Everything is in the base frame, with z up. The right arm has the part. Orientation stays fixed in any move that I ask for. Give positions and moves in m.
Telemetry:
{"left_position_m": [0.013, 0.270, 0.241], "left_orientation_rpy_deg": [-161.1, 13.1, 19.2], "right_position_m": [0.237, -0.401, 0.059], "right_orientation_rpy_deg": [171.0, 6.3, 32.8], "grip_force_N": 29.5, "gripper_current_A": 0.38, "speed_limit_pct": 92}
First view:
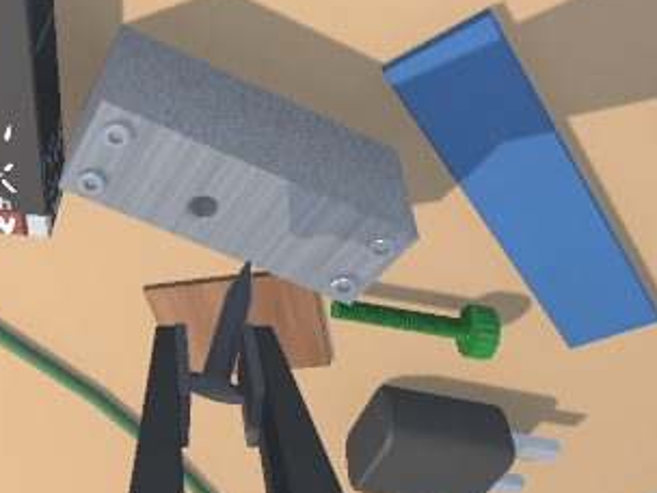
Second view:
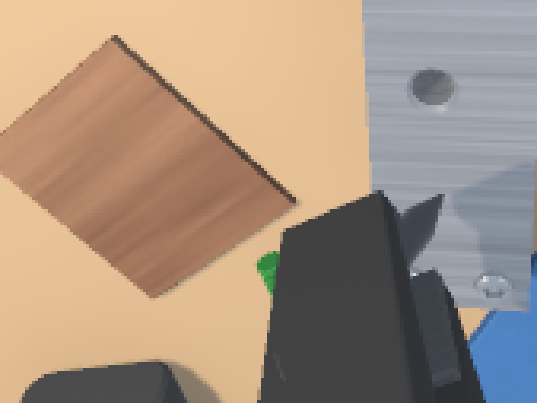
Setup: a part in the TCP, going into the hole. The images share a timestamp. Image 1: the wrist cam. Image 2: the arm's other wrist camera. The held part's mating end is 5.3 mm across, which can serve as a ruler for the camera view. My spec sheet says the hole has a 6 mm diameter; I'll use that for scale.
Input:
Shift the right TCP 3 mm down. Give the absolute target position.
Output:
[0.237, -0.401, 0.056]
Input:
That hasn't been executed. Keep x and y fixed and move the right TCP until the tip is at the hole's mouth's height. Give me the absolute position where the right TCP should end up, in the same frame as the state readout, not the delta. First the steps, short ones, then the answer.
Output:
Now at [0.237, -0.401, 0.059]
Move by [0.000, 0.000, -0.012]
x: 0.237 + 0.000 = 0.237
y: -0.401 + 0.000 = -0.401
z: 0.059 - 0.012 = 0.047
So: [0.237, -0.401, 0.047]
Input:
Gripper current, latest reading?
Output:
0.38 A
